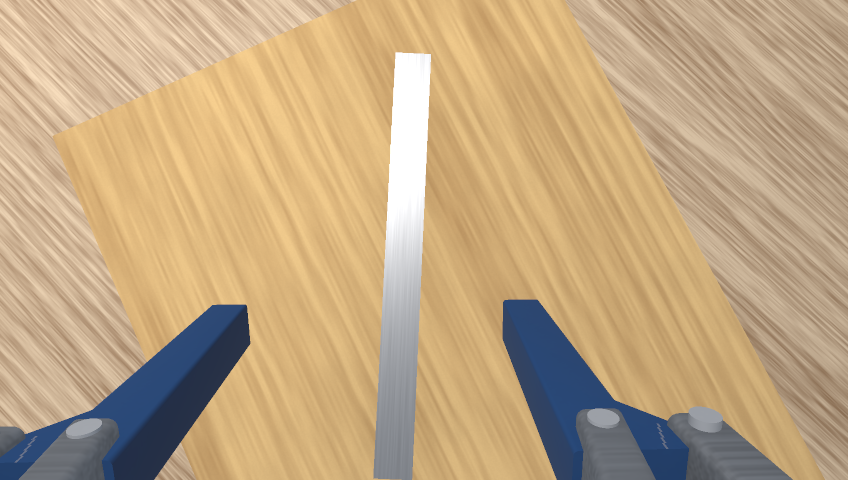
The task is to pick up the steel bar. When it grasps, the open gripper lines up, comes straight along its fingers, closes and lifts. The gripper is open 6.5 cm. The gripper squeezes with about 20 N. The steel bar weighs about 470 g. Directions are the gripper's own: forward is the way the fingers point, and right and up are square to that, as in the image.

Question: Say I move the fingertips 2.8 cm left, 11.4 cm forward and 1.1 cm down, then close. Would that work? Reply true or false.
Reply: false

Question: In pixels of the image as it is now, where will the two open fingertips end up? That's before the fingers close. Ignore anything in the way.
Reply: (263, 254) and (404, 252)

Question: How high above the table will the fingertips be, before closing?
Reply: 1.0 cm
